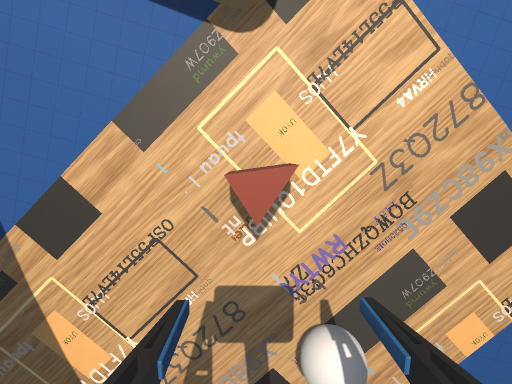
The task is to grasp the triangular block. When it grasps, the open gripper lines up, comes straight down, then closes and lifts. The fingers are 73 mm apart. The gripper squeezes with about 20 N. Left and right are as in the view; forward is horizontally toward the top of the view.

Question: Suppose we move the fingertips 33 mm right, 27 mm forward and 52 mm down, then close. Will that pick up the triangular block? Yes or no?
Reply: No

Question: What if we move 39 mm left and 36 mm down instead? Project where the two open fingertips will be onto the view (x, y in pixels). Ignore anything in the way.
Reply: (138, 267) and (265, 266)

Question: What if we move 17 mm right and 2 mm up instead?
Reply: (229, 309) and (402, 307)

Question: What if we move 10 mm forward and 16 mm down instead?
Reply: (197, 266) and (345, 265)

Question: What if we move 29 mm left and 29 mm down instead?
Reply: (149, 273) and (283, 272)
